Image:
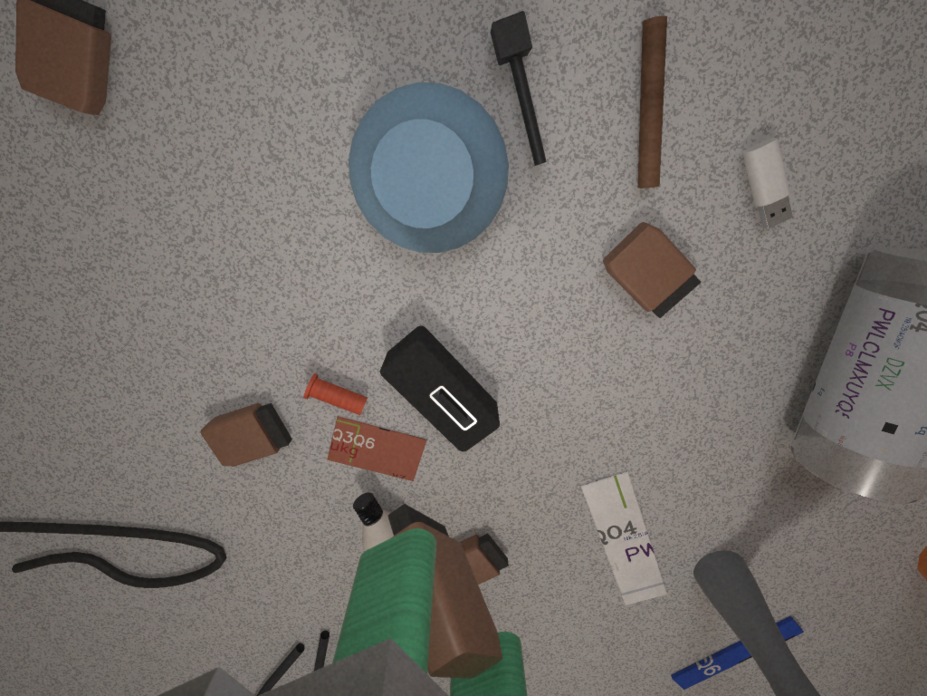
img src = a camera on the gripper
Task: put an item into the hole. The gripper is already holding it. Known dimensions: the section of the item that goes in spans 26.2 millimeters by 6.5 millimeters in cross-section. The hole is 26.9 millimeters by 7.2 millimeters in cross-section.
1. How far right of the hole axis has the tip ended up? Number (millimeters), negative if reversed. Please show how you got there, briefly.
Tip at (417, 520), hole at (453, 408)
Gap along the axis ≈ 95.4 mm
Pushed straight in, it lands at (435, 383)
Its miss has a component of 20.0 px left
Scale that way ≈ 1.91 px/mm
Offset = 20.0 / 1.91 = 10.5 mm
Answer: -10.5

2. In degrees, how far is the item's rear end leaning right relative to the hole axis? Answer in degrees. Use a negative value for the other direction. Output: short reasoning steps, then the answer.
Tip at (417, 520)
30 mm back along its center line: (451, 617)
If it were straight, that would be at (406, 606)
The difference has a component of 45.8 px right
At about 3.75 px/mm, that's 45.8 / 3.75 = 12.2 mm
Its rear end leans asin(12.2 / 30) = 24° that way, so its tip points left
Answer: 24

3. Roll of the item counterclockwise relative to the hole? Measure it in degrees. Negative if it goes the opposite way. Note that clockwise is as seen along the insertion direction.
-9

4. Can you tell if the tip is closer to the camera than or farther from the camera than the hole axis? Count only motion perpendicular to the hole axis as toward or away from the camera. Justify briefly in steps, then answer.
Tip at (417, 520), hole at (453, 408)
Gap along the axis ≈ 95.4 mm
Pushed straight in, it lands at (435, 383)
Its miss has a component of 23.6 px closer to the camera
Scale that way ≈ 1.68 px/mm
Offset = 23.6 / 1.68 = 14.0 mm
Answer: Closer

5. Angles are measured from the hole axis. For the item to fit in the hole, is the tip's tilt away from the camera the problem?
No

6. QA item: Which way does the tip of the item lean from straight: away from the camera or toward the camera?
The tip leans 17° toward the camera.

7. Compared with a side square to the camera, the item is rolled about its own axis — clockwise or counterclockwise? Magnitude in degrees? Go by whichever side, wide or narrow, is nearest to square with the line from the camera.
22° counterclockwise
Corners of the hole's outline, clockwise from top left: (431, 395), (441, 387), (475, 421), (464, 428)
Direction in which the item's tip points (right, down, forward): [-0.38, -0.60, 0.70]
